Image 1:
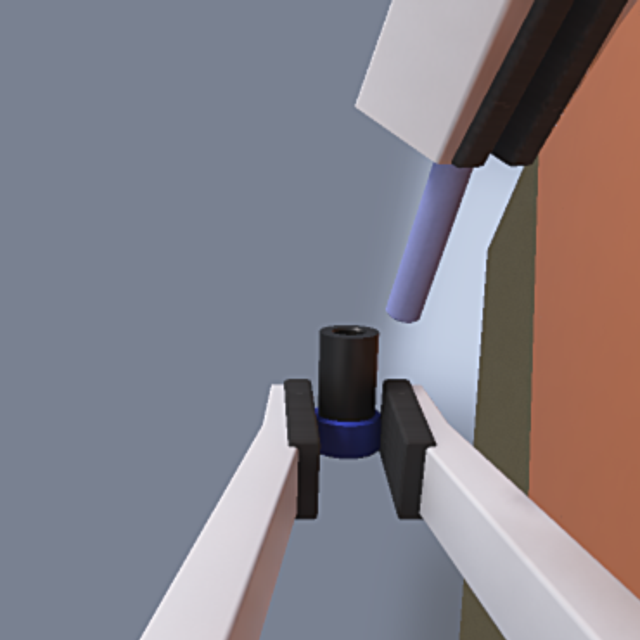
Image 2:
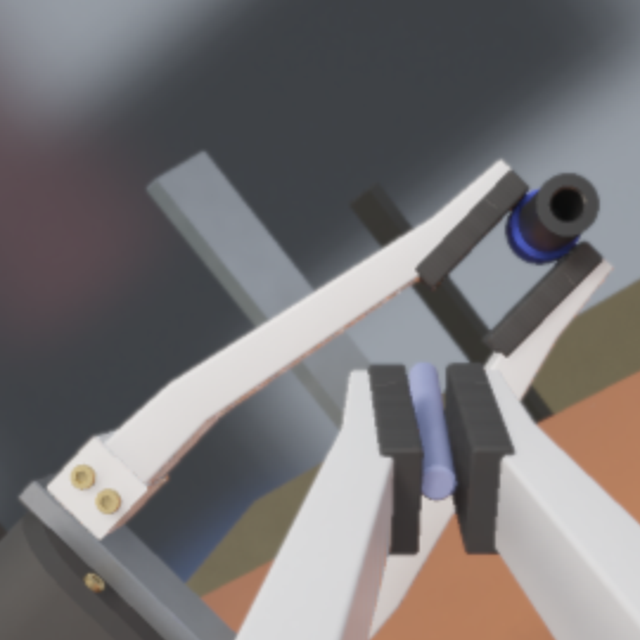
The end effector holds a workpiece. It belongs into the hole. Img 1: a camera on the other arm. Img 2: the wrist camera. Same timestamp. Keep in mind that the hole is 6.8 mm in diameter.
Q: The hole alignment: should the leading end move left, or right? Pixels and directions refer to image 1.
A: left
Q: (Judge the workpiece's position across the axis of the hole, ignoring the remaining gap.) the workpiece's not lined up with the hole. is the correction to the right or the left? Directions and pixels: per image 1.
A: to the left
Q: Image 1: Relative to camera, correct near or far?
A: Far
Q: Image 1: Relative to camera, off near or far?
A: Near
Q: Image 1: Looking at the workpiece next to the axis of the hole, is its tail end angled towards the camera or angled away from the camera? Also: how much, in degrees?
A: towards, 16 deg
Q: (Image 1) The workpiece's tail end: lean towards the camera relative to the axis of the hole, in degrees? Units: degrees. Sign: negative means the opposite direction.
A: 16
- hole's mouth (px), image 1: [349, 331]
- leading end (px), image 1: [402, 315]
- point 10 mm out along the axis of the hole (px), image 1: [351, 286]
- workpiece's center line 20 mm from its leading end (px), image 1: [443, 194]
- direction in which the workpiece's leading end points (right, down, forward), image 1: [-0.19, 0.79, 0.58]
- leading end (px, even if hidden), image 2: [423, 375]
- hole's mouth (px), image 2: [568, 204]
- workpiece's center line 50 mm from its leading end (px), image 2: [434, 469]
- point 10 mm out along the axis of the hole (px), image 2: [580, 193]
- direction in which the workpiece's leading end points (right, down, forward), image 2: [0.07, -0.33, 0.94]
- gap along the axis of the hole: 13 mm
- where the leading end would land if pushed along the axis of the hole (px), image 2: [416, 379]
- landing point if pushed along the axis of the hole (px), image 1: [397, 396]
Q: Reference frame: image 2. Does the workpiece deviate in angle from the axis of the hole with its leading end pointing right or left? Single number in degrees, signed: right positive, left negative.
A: 4
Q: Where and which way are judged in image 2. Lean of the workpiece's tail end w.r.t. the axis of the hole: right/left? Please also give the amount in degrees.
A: left, 4 deg
